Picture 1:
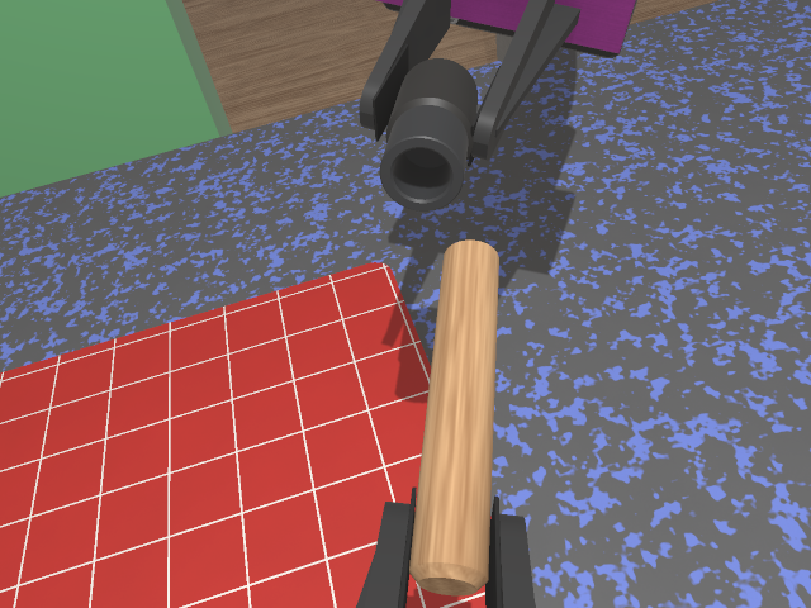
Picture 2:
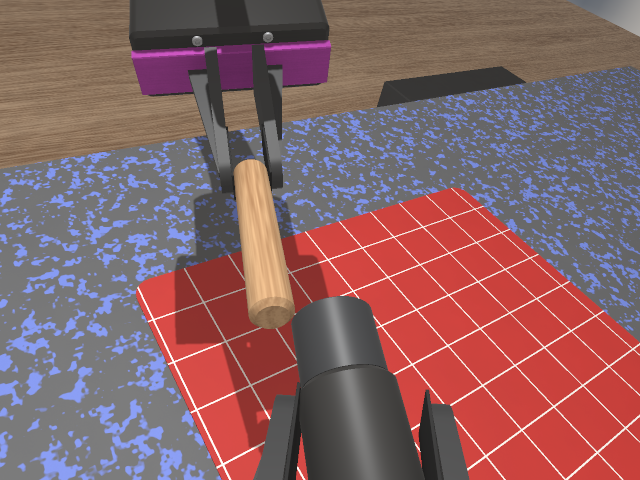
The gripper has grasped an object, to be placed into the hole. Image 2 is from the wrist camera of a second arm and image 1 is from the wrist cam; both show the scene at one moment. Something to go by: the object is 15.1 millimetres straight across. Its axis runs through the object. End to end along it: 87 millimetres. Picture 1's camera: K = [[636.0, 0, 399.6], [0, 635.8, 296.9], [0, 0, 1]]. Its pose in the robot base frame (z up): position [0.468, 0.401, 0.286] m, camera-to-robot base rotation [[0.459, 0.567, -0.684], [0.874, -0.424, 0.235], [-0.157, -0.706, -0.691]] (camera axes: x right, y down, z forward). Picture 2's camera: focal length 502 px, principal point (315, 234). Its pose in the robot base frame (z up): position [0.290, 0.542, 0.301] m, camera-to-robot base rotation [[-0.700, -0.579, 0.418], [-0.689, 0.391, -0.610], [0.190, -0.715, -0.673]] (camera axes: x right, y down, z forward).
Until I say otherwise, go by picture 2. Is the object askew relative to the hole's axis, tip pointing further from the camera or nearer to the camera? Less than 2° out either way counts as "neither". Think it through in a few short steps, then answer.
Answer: Tip at (272, 317)
50 mm back along its center line: (257, 221)
If it were straight, that would be at (258, 205)
The difference has a component of 14.8 px further from the camera
At about 1.75 px/mm, that's 14.8 / 1.75 = 8.5 mm
Its tail end leans asin(8.5 / 50) = 10° that way, so its tip points nearer to the camera
So: Nearer
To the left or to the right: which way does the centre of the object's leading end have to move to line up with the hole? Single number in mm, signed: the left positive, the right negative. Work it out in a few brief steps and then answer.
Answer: Tip at (272, 317), hole at (331, 318)
Gap along the axis ≈ 12.0 mm
Pushed straight in, it lands at (277, 351)
Its miss has a component of 59.1 px to the left
Scale that way ≈ 3.39 px/mm
Offset = 59.1 / 3.39 = 17.4 mm
So: -17.4
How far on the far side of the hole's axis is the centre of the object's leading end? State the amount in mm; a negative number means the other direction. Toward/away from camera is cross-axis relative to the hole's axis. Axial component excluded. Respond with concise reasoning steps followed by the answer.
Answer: Picture 2: tip at (272, 317), hole at (331, 318)
Picture 1: tip at (471, 254), hole at (421, 176)
Let g be the gap along the axis, d the offset away from picture 2's camera, and s the offset to the right in picture 2
s ≈ -17.4 mm
In picture 2 it looks 4.0 mm out along the axis: 0.87 g - 0.49 d - 0.03 s = 4.0
In picture 1 it looks 17.6 mm out along the axis: 0.5 g + 0.86 d + 0.04 s = 17.6
Solving: g = 12.0 mm, d = 14.3 mm
So: +14.3
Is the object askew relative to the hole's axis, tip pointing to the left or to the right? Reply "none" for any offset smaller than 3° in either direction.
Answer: none
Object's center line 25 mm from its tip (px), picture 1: (466, 326)
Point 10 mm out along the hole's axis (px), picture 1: (417, 195)
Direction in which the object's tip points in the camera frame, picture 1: [0.12, -0.77, 0.63]
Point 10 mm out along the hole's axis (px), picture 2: (325, 289)
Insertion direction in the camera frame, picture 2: [0.16, 0.76, -0.63]
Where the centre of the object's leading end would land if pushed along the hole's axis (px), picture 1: (473, 229)
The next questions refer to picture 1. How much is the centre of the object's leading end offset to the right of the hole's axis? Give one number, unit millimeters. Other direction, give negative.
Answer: +16.8
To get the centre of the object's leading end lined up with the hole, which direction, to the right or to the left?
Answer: Left
